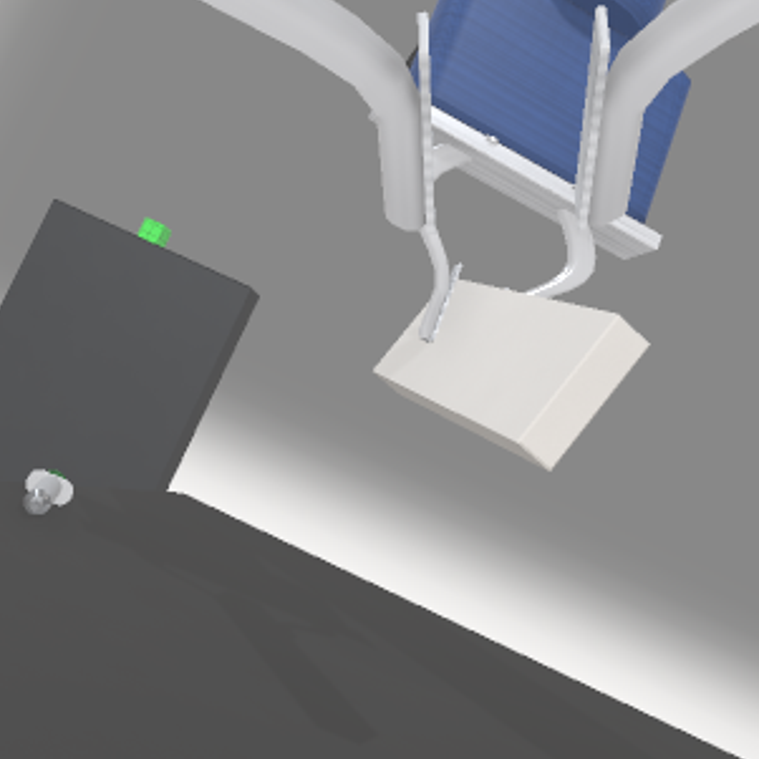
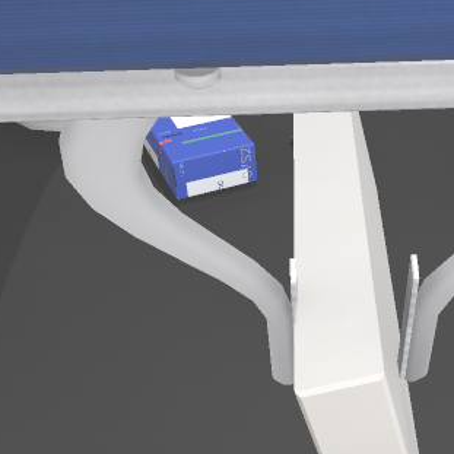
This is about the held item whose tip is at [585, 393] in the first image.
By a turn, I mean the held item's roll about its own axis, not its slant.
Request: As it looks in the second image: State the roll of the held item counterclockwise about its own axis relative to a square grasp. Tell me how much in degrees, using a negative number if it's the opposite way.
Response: +14.2
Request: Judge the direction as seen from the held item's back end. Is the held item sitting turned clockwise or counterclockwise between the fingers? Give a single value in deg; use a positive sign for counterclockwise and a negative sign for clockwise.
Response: +14.2
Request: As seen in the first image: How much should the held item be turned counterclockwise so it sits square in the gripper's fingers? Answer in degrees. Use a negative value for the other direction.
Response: +14.2
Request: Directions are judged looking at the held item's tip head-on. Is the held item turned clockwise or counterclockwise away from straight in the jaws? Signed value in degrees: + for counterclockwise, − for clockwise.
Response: -14.2
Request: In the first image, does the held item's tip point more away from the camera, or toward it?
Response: toward
